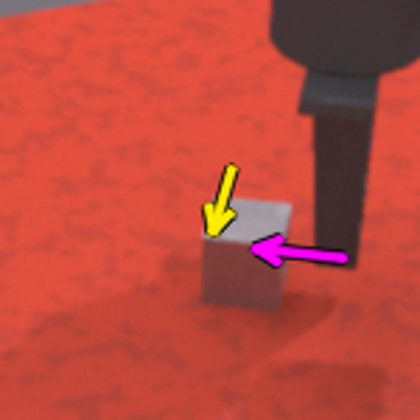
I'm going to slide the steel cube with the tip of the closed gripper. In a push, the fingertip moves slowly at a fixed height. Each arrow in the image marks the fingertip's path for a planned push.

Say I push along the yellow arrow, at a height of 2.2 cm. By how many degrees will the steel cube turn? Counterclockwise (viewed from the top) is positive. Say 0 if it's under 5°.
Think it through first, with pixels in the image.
The push goes from [231, 168] to [213, 231].
In the image, it goes mostly down.
The center of mass is at [246, 253]. Projected to the push's height, it's at [247, 235].
The push's line passes left of the center of mass.
Pushing down, left of the center of mass, turns it counterclockwise.
Answer: 32
